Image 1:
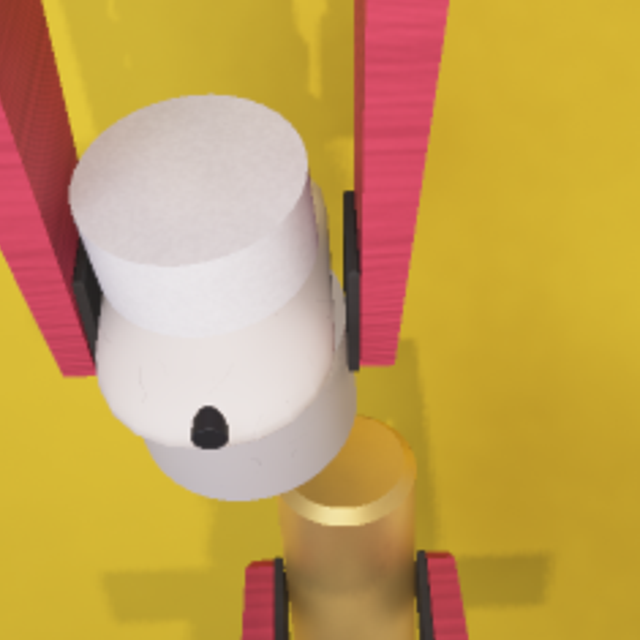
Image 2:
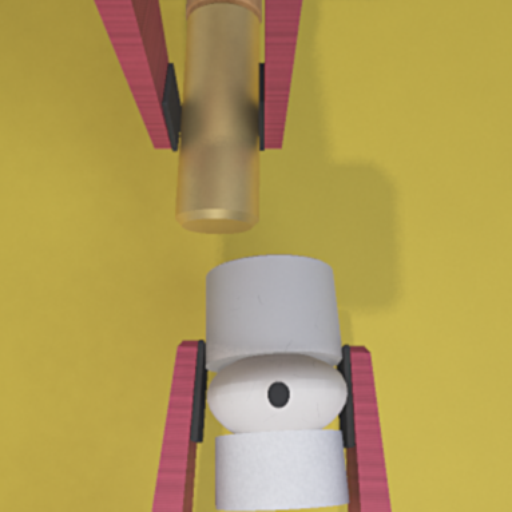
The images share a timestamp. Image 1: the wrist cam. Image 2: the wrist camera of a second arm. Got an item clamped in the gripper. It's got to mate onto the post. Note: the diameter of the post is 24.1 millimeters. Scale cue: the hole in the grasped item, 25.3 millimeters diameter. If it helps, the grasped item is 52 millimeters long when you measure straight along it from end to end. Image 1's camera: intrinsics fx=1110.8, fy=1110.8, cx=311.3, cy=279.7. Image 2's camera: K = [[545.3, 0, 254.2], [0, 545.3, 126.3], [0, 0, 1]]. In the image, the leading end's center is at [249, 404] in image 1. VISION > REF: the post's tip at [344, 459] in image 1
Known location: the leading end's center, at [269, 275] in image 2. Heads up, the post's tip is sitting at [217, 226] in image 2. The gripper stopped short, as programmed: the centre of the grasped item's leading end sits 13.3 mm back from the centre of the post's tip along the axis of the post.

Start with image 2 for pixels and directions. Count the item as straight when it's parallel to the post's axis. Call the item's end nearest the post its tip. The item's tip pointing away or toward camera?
away
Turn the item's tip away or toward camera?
toward
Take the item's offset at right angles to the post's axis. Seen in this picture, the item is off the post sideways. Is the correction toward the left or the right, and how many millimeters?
Toward the left, 14.8 mm
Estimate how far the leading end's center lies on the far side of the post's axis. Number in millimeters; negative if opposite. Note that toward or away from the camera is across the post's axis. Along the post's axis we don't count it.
0.8
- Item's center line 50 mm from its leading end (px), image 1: [191, 187]
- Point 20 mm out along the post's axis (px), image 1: [339, 376]
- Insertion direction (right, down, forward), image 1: [0.06, 0.75, 0.66]
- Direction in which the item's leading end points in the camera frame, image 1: [0.10, 0.64, 0.77]
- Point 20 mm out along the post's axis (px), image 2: [214, 300]
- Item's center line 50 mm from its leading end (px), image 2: [281, 493]
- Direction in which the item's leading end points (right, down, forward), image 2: [-0.04, -0.84, 0.53]
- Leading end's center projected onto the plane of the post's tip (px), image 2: [269, 227]
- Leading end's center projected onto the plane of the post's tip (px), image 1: [256, 458]
